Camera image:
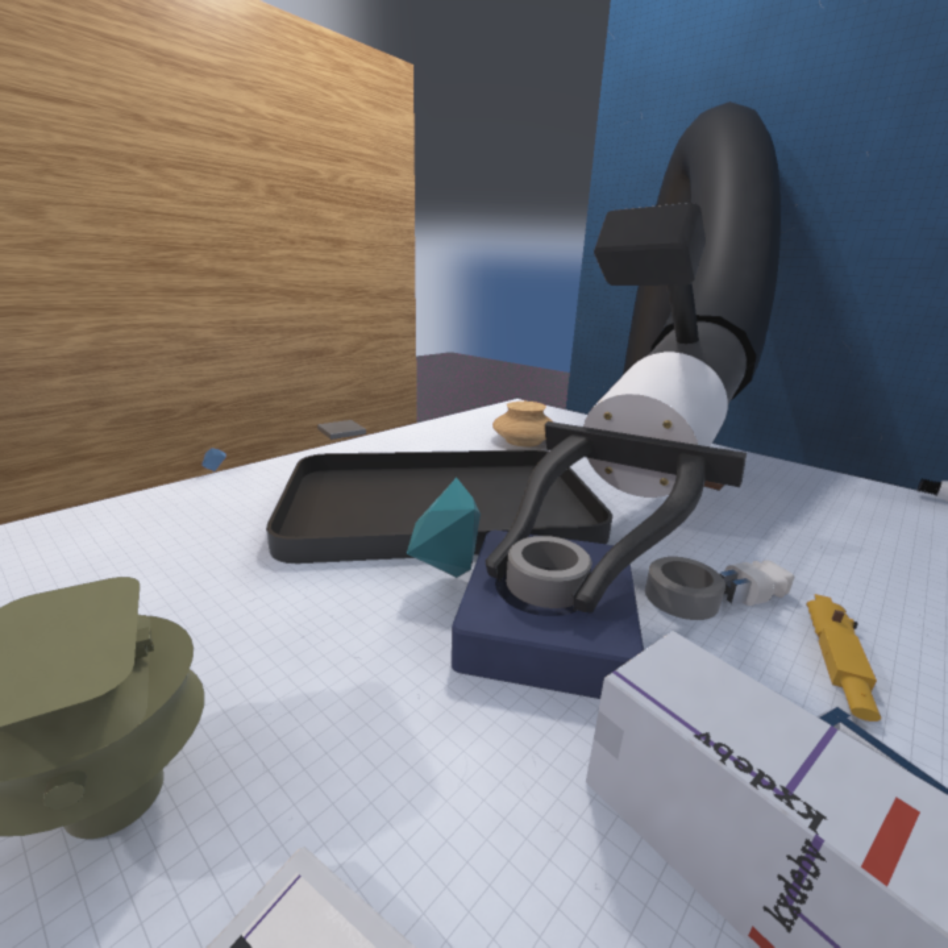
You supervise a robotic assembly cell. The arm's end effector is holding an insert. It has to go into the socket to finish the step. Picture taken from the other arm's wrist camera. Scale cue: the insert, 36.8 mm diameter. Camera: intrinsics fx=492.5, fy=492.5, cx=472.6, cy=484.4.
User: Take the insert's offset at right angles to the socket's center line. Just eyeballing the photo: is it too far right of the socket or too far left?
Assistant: It's too far right.

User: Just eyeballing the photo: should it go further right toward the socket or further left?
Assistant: It should go further left.

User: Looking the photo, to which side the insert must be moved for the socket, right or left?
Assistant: Left
